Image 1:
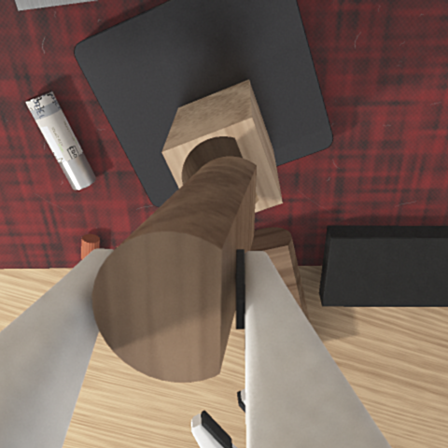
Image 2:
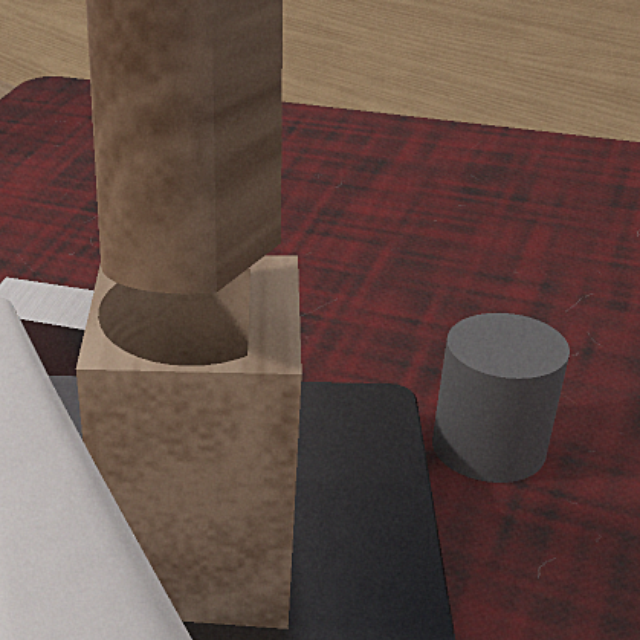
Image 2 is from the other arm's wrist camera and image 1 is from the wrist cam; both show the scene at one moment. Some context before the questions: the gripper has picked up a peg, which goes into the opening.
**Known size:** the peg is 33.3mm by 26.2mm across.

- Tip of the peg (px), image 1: (230, 200)
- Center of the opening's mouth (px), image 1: (224, 178)
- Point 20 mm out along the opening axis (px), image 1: (222, 199)
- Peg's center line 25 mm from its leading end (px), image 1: (222, 216)
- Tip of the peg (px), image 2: (198, 261)
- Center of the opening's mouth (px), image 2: (192, 309)
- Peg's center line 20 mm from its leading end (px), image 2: (195, 145)
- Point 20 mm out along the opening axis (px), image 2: (190, 212)
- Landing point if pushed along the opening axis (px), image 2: (199, 323)
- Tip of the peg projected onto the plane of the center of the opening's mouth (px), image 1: (231, 186)
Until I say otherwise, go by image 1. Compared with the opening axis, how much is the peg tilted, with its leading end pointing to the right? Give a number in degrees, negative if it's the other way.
7
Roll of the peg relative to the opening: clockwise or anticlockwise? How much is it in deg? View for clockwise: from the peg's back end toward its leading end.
22° clockwise
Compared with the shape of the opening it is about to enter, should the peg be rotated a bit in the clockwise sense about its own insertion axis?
No
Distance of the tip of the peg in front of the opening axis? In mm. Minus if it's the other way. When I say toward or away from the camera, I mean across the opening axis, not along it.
-3.4
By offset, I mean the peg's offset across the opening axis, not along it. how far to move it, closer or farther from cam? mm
closer, 3.4 mm
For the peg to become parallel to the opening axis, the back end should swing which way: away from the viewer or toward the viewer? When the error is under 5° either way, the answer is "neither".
Away
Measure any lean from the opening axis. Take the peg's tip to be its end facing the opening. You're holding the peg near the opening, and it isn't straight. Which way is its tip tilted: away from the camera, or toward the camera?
away
